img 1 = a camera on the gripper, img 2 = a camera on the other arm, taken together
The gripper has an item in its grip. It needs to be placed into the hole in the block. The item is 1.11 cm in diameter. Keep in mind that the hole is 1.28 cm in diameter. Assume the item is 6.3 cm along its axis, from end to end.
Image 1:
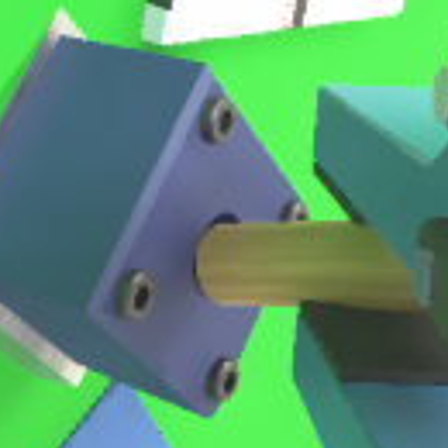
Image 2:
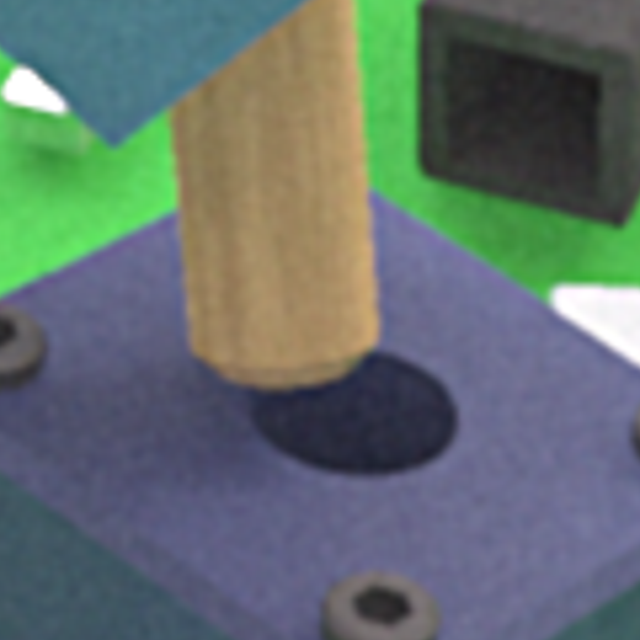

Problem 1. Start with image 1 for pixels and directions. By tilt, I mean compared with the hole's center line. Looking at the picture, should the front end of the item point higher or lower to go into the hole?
higher
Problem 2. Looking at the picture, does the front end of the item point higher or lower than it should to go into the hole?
lower
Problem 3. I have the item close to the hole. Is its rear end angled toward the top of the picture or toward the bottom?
Top
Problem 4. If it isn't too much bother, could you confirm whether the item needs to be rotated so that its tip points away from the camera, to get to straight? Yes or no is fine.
No
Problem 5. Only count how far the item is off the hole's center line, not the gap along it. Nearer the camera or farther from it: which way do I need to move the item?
Farther from it.
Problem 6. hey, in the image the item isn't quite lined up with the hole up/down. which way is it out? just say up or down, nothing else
down
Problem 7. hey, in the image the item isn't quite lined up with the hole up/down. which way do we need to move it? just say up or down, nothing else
up
